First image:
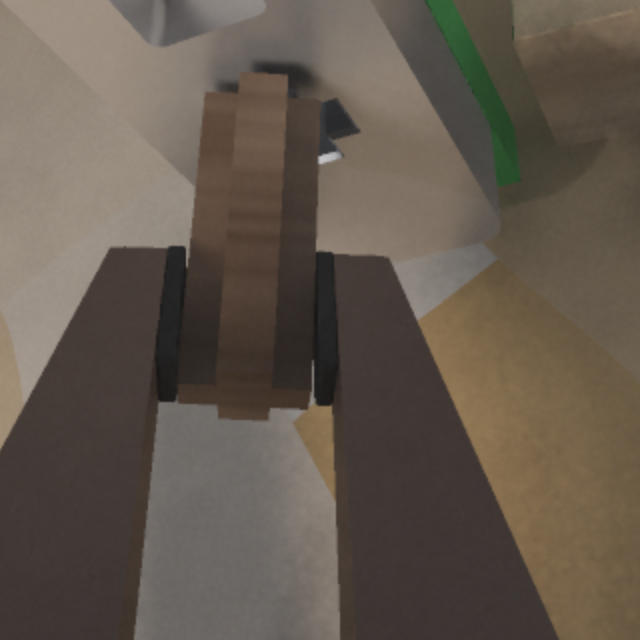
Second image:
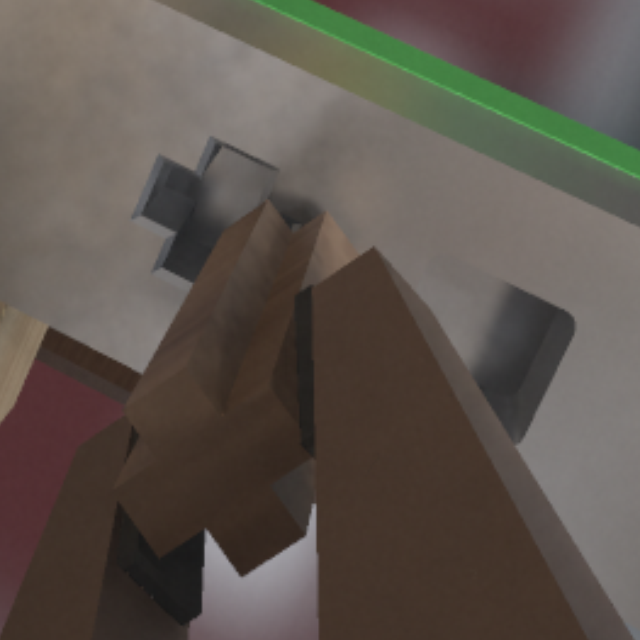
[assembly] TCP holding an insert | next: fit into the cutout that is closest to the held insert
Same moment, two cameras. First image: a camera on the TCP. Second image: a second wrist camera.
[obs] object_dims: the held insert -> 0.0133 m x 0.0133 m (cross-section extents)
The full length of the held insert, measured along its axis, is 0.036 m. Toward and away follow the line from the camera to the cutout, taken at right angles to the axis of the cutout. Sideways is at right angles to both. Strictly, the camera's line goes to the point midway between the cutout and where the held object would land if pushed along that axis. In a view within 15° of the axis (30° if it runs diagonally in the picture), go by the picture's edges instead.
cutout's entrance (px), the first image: (293, 131)
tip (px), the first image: (262, 109)
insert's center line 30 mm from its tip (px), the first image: (247, 342)
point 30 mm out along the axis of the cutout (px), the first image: (291, 349)
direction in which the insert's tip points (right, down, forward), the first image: [0.02, -0.88, 0.47]
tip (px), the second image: (287, 272)
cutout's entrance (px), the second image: (214, 222)
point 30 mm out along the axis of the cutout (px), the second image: (128, 364)
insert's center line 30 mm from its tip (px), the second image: (230, 427)
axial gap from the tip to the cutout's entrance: 2.6 mm
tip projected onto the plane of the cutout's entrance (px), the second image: (291, 262)
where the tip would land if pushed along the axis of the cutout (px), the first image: (263, 92)

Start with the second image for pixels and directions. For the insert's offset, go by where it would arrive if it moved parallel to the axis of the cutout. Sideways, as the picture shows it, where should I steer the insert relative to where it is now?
Further left

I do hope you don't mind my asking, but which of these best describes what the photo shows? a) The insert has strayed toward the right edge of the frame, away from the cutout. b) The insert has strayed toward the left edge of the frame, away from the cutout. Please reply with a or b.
a

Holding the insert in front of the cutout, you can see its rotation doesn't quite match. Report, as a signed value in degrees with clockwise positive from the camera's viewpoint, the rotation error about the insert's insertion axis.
+29.5 degrees

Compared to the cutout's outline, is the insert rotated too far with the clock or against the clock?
with

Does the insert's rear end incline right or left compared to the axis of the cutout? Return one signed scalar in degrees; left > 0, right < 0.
-0.3

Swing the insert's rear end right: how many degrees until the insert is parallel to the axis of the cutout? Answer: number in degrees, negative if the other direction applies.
-0.3

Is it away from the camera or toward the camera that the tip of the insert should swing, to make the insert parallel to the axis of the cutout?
toward
